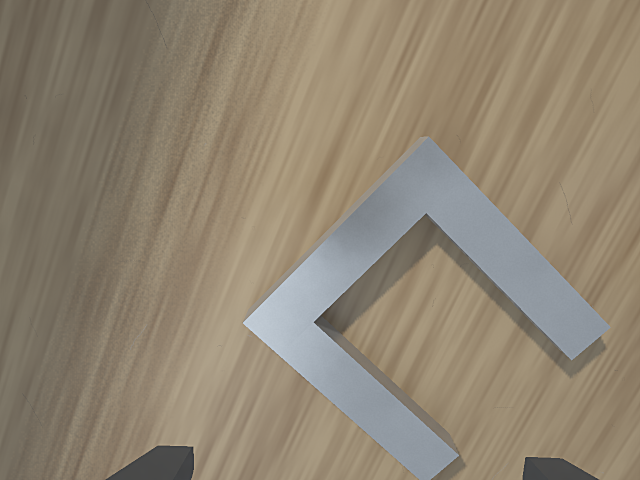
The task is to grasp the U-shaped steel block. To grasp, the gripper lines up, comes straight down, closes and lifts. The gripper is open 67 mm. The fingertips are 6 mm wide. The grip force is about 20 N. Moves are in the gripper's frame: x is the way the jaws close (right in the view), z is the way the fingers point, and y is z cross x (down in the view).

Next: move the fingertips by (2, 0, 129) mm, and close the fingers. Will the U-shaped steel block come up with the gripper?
No

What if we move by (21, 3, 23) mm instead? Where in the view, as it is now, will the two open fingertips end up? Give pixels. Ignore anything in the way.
(303, 409) and (566, 418)
